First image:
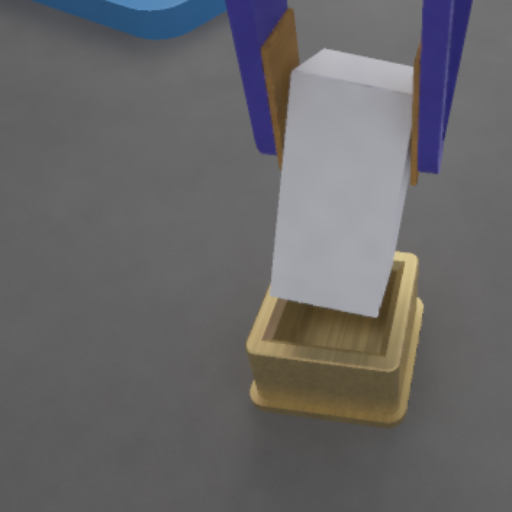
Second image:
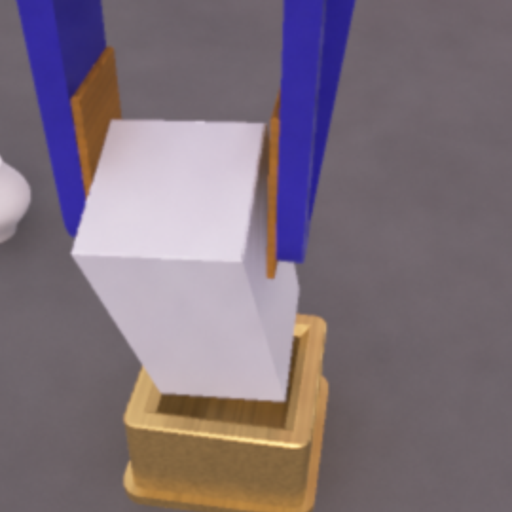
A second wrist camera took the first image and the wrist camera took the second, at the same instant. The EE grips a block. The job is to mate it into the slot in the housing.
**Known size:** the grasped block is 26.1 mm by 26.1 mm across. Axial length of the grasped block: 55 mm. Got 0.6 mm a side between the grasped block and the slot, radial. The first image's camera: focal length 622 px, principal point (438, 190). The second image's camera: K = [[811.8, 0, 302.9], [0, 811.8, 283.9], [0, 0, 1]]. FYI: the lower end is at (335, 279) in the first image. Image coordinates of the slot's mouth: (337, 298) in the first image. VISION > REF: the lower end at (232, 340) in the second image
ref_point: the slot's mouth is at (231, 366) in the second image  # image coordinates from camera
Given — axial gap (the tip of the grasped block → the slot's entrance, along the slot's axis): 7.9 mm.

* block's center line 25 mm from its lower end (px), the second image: (209, 282)
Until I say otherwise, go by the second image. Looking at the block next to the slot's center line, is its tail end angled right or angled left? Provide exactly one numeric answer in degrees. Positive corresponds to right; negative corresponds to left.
-9.4
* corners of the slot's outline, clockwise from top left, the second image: (184, 316), (300, 330), (285, 422), (154, 406)
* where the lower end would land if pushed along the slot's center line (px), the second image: (232, 365)
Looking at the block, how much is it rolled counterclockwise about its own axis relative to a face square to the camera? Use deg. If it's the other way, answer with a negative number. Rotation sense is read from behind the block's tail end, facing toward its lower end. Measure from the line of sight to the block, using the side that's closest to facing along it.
-27.6
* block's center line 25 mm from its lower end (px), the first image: (348, 192)
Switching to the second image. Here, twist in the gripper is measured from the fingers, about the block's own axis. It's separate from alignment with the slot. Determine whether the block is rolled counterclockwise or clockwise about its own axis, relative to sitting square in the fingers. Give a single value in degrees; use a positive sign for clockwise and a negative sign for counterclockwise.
-1.0
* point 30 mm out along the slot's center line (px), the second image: (230, 261)
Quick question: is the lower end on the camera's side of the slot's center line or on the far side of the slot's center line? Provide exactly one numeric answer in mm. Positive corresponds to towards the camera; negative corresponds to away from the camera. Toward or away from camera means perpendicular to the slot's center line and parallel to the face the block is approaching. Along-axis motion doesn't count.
0
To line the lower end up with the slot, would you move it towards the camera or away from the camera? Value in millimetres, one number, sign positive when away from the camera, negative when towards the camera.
0
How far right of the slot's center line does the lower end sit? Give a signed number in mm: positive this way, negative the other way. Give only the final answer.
0
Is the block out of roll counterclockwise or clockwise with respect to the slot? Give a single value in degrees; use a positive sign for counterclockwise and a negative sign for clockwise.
0.0
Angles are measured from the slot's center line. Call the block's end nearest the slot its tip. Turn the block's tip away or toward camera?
toward
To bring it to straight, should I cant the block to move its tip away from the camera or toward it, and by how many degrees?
Tip toward the camera, 18.4°
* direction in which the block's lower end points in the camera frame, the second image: [0.09, 0.49, 0.86]
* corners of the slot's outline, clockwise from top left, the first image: (301, 254), (397, 266), (379, 349), (271, 335)
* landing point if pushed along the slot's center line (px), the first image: (337, 298)
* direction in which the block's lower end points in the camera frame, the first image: [-0.19, 0.90, 0.39]
